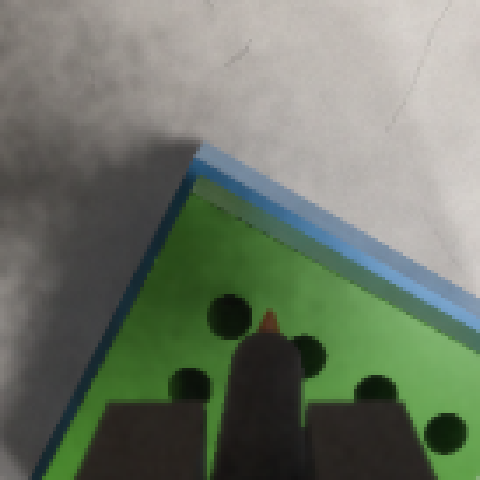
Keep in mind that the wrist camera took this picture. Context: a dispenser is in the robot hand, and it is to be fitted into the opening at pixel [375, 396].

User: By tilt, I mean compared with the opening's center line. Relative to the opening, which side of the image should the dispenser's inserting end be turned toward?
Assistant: Left
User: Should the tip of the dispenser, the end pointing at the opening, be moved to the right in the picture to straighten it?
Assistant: No
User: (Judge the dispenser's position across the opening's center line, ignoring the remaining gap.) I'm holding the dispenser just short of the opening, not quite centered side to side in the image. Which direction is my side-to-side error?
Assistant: Leftward.
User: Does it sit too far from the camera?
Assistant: No.
